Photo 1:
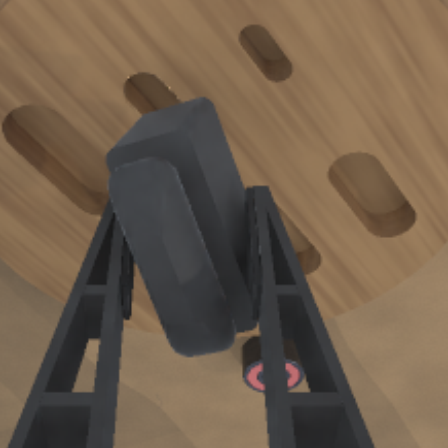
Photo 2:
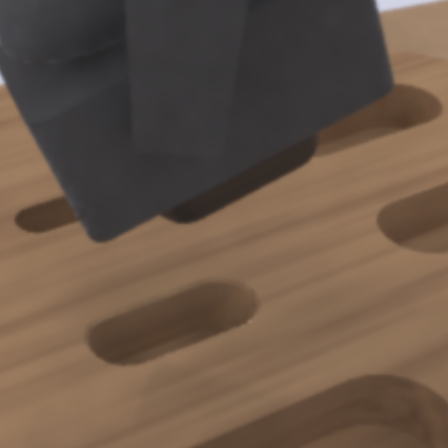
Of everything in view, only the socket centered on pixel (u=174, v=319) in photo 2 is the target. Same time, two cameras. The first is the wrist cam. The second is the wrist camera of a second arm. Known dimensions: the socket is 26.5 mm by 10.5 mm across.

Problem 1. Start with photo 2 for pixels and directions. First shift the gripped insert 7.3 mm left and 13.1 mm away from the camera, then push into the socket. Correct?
Not yet. That move goes the wrong way. Tilt the gripped insert's tail end 19° right and 15° away from the camera, pivoting on its tip. Roll it 12° counterclockwise, as seen from its tail end. Move the gripped insert 7.3 mm left and 13.1 mm toward the camera. Then slide it straight in.

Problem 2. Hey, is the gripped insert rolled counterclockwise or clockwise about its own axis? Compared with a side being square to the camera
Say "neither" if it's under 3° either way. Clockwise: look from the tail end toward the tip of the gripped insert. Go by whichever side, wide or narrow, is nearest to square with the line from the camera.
counterclockwise

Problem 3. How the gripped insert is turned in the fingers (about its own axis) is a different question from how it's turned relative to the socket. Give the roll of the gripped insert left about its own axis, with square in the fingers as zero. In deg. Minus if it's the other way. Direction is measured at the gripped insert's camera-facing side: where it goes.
-21

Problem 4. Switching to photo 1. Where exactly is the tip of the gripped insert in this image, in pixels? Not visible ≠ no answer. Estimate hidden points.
[214, 179]

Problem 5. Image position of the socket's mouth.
[162, 112]

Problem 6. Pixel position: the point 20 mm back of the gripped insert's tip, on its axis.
[196, 214]

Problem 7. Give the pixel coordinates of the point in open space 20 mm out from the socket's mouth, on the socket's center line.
[160, 164]

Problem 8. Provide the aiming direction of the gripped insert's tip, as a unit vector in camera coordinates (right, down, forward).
[0.23, -0.30, 0.93]

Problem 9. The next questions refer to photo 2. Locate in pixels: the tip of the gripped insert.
[238, 174]

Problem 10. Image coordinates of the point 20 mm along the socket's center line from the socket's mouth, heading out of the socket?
[181, 204]

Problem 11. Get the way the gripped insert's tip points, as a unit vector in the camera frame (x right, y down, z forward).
[0.33, 0.61, 0.72]

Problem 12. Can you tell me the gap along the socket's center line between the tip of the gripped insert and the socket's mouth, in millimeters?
16.7

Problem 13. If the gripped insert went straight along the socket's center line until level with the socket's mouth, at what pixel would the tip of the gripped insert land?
[229, 267]

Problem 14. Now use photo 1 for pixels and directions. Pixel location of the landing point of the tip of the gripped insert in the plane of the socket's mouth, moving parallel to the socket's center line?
[212, 135]
